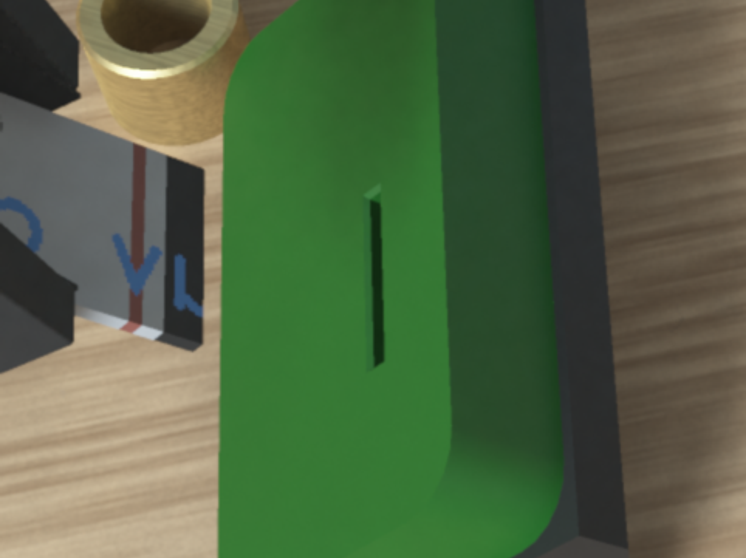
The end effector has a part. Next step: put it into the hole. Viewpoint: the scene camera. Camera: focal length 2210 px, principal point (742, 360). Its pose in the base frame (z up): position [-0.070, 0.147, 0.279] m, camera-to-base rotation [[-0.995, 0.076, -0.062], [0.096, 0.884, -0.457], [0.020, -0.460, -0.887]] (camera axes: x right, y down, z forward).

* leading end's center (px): (200, 259)
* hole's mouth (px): (373, 276)
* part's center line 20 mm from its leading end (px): (41, 204)
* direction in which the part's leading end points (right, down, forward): [0.71, 0.27, 0.65]
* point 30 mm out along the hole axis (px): (161, 202)
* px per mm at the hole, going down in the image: 8.0
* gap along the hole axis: 25.7 mm
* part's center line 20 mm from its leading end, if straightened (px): (41, 206)
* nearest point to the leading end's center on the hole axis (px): (194, 213)
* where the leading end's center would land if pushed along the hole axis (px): (381, 319)

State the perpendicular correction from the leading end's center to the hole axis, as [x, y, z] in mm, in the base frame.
[1.0, -6.8, -1.0]

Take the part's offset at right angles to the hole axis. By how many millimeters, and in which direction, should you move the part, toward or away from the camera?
5.1 mm away from the camera

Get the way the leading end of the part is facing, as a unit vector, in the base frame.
[-0.73, 0.01, -0.68]

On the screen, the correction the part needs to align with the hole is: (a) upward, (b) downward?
(a) upward

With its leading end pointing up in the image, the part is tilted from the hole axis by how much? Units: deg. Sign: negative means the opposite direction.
-0.3
